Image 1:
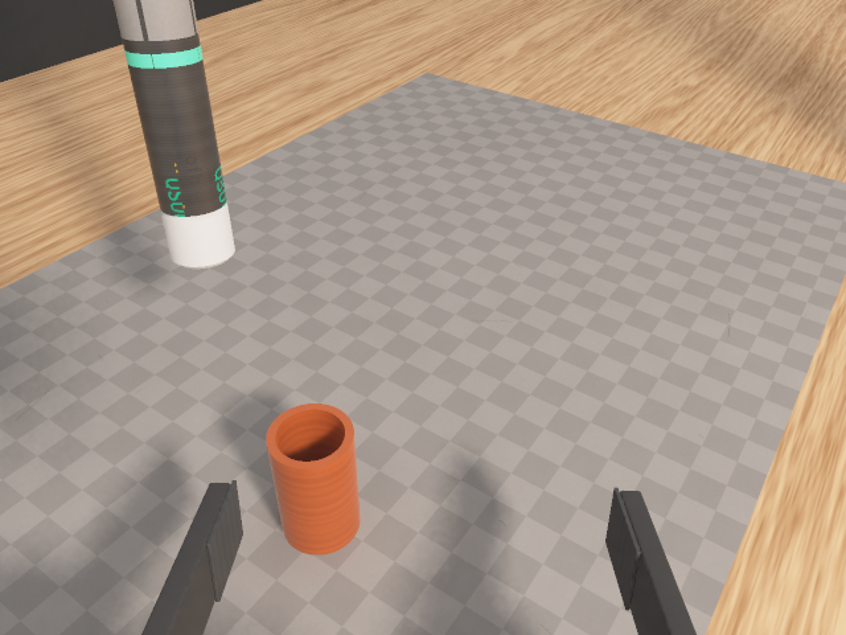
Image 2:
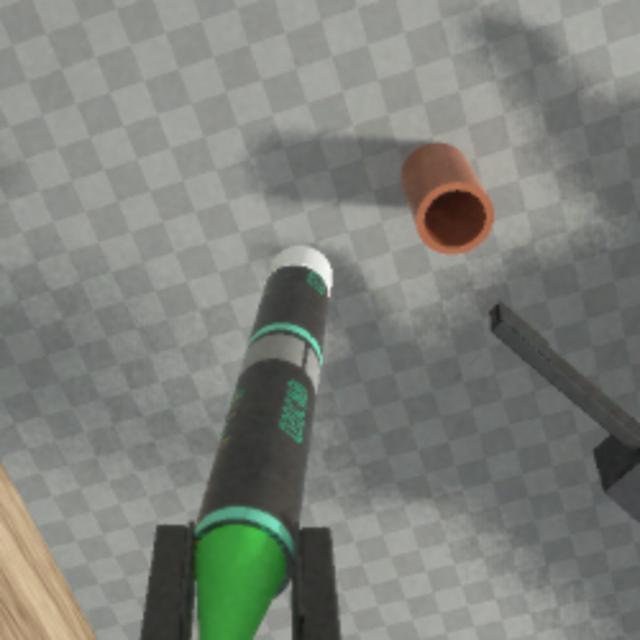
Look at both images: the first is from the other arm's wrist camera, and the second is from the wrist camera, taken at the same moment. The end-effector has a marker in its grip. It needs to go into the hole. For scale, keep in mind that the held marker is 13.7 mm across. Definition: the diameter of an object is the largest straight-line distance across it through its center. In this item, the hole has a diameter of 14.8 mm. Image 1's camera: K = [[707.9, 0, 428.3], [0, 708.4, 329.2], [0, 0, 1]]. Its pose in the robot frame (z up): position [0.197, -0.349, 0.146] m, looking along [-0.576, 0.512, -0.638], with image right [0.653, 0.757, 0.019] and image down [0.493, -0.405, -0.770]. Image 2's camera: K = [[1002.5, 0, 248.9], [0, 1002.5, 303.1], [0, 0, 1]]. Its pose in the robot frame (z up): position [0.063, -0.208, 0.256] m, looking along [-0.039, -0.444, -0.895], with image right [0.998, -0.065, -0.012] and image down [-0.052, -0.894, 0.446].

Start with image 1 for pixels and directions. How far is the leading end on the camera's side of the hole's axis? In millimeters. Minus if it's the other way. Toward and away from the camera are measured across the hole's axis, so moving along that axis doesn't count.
-34.6
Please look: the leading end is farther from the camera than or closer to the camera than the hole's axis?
Farther
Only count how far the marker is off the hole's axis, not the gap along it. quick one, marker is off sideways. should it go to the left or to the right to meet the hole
to the right
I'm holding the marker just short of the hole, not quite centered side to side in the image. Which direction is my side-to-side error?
Leftward.
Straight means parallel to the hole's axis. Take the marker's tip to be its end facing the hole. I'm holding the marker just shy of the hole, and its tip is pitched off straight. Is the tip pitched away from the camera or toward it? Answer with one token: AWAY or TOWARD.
TOWARD
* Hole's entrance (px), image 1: (310, 434)
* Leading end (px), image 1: (204, 256)
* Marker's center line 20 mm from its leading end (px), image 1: (187, 169)
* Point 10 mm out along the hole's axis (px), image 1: (306, 401)
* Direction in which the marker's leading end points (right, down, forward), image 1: [0.01, 0.84, 0.54]
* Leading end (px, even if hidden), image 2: (300, 273)
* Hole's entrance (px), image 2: (455, 219)
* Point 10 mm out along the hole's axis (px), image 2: (462, 235)
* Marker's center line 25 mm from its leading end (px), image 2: (291, 320)
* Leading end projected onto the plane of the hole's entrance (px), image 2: (297, 228)
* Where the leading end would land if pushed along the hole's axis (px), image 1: (223, 345)
